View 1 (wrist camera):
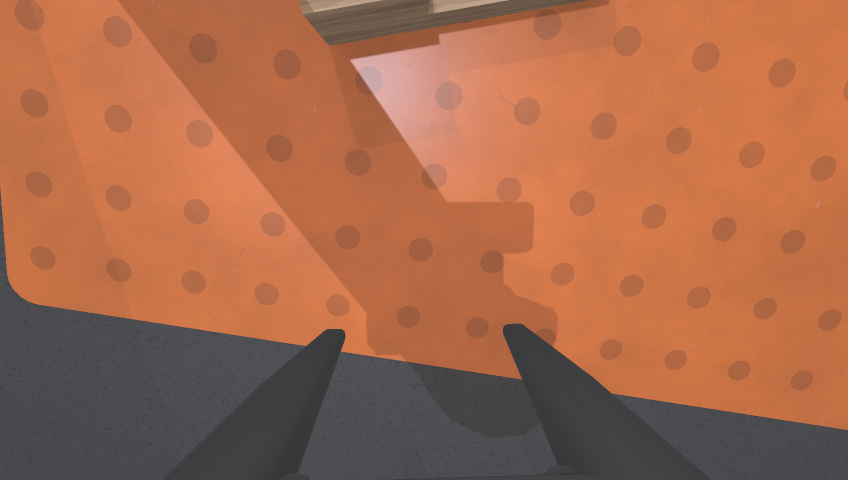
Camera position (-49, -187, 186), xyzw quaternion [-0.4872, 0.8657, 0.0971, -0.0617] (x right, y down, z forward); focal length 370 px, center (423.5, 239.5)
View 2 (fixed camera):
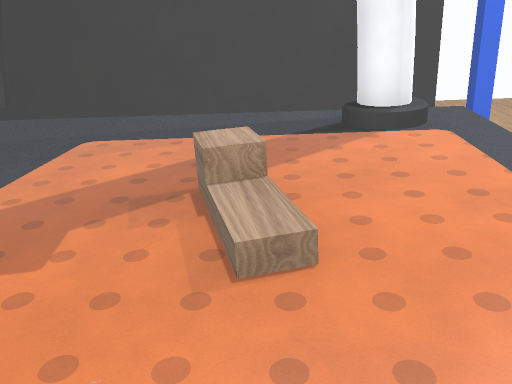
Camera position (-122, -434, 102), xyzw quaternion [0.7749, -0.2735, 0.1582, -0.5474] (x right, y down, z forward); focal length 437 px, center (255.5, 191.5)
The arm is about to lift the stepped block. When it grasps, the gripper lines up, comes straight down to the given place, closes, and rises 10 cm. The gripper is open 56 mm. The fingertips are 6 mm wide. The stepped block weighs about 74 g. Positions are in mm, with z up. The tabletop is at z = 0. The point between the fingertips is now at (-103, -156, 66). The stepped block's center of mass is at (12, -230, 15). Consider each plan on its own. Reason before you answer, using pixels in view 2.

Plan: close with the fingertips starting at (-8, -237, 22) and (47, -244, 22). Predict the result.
Open fingertips: (215, 187) and (299, 168)
Their height above the table: 22 mm
Way in: clear.
Between the pads: nothing. They close 4 mm short of it.
Answer: The fingers miss it, and close on air.

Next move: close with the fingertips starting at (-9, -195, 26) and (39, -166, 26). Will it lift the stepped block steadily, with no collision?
Open fingertips: (178, 163) and (218, 141)
Their height above the table: 26 mm
Way in: clear.
The fingers overlap it by 13 mm from their tips.
They meet a corner or a slope.
That's too steep for friction to hold.
Answer: No.
